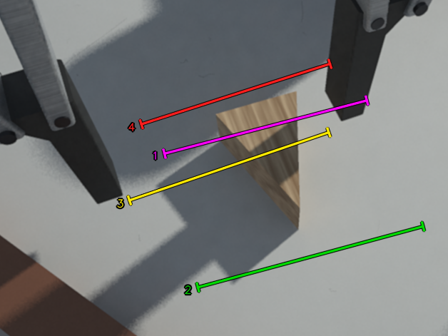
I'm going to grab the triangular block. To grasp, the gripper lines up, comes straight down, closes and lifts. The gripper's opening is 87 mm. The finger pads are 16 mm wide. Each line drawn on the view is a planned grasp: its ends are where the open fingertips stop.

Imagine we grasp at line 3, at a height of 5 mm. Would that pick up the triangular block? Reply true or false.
true
